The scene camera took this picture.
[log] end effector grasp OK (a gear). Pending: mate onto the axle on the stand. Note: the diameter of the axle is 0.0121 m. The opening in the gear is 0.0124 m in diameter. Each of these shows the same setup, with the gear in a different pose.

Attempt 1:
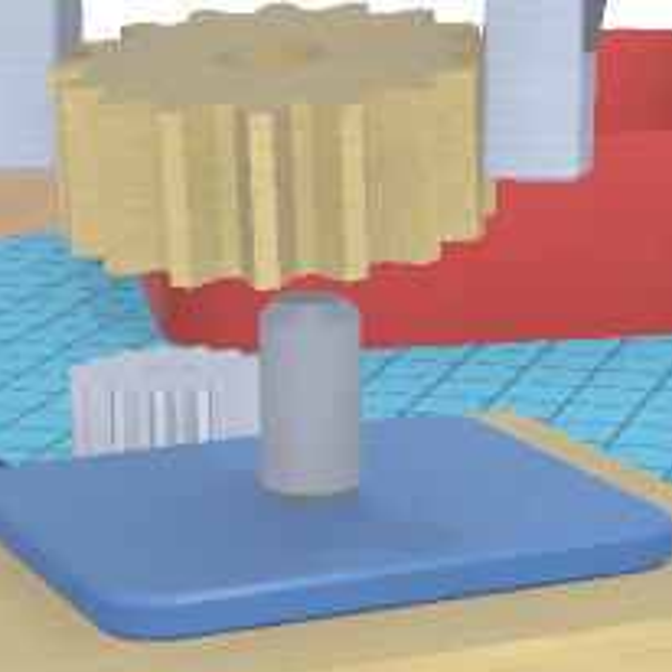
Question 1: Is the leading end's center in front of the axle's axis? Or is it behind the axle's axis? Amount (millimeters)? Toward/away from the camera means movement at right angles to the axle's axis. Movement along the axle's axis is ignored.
in front, 13.9 mm

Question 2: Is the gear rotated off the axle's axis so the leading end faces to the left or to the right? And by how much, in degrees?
right, 2°
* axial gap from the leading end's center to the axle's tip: 11.7 mm

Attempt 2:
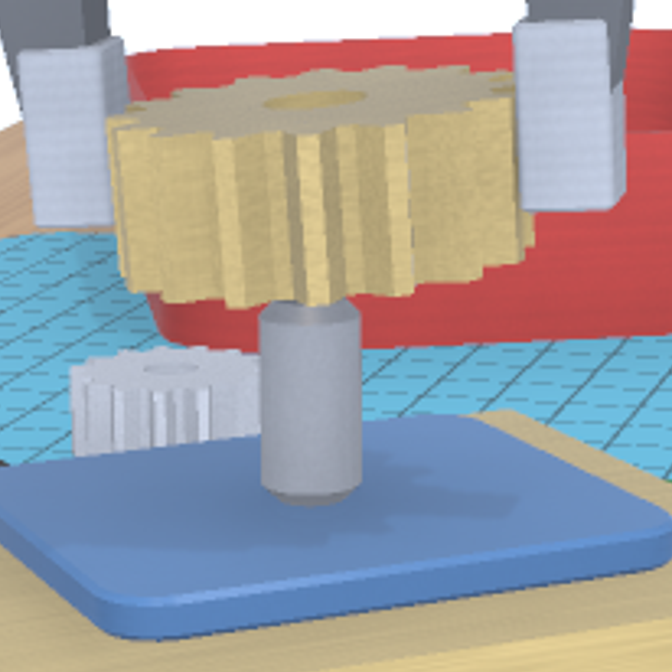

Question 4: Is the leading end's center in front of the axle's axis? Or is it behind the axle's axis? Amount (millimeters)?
in front, 0.5 mm

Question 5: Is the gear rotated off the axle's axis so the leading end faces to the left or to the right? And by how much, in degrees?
right, 4°
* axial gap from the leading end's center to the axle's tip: 4.6 mm

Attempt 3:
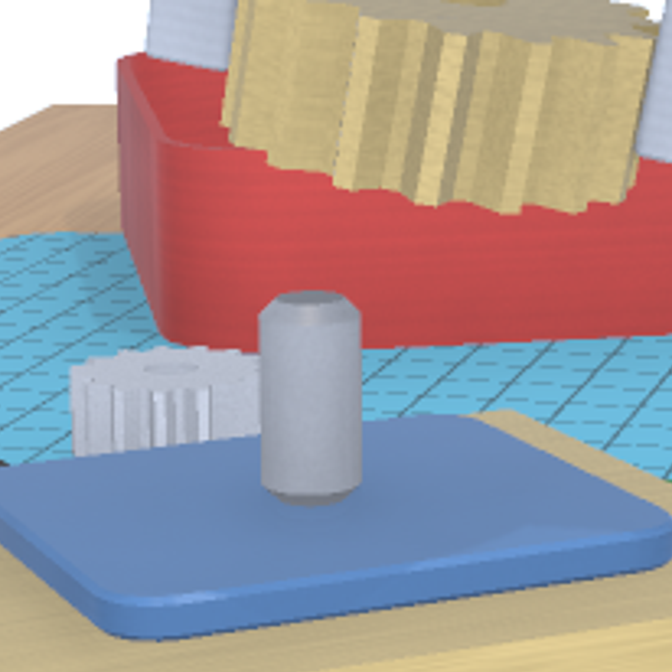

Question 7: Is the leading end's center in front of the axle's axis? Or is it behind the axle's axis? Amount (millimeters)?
behind, 2.9 mm

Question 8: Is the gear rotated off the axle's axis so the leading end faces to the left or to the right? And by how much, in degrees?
left, 10°
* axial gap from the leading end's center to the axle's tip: 16.0 mm

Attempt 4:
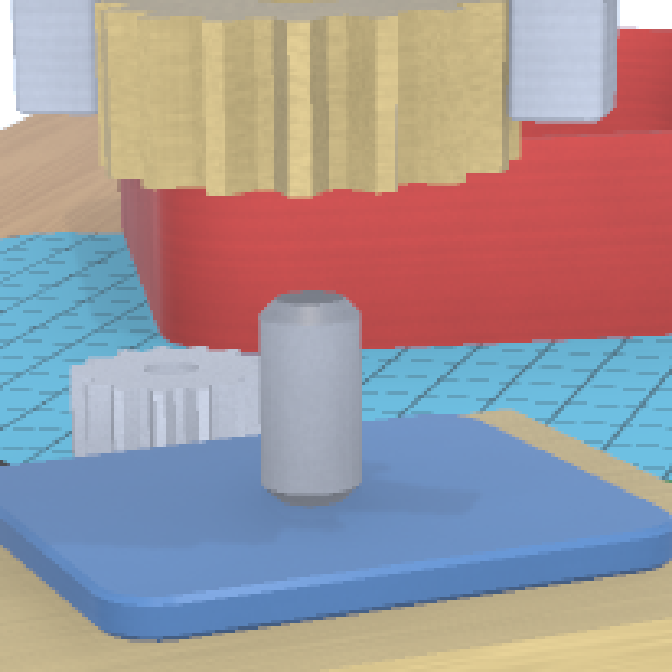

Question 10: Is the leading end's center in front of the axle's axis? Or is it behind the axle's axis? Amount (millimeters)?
0.0 mm

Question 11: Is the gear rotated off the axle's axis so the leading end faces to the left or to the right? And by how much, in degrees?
0°
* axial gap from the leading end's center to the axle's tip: 15.9 mm

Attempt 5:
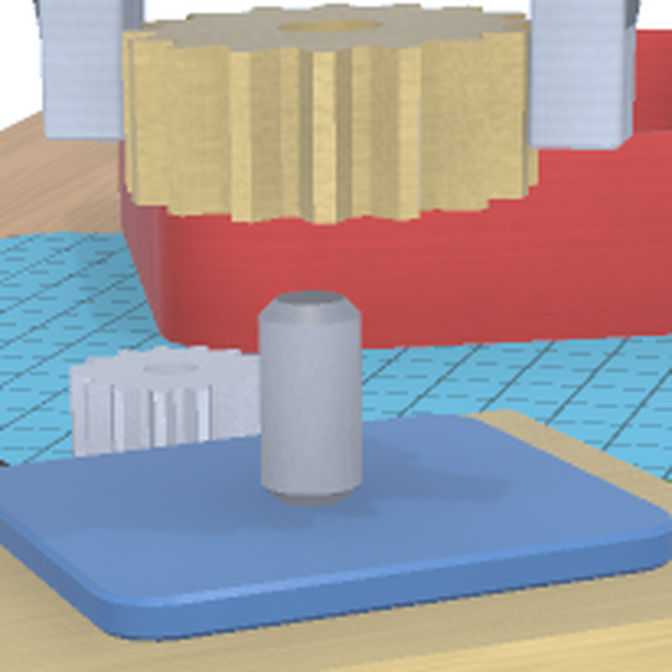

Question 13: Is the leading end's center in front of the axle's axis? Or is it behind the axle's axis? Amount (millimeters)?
behind, 5.5 mm

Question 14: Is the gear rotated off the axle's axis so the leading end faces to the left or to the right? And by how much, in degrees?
0°
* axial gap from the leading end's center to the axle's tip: 12.0 mm

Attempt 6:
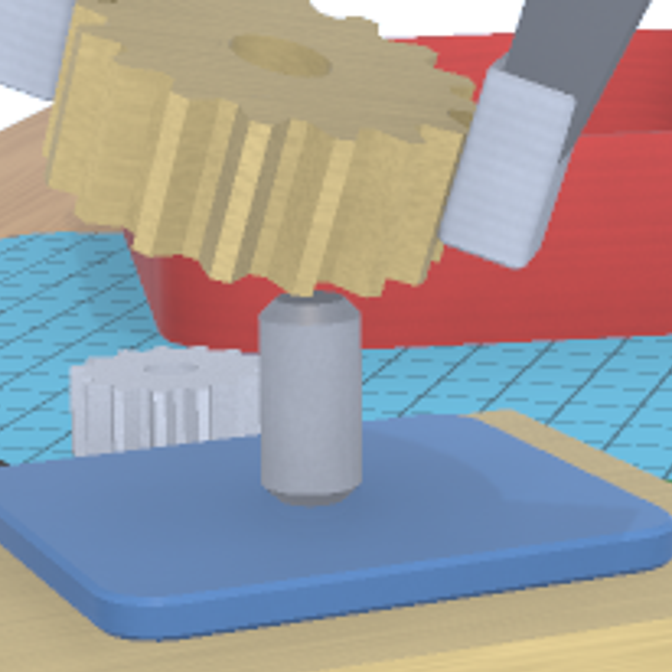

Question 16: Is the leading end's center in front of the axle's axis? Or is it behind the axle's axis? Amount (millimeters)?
behind, 2.8 mm

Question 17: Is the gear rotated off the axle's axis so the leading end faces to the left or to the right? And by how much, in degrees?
left, 15°
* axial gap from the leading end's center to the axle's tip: 10.5 mm
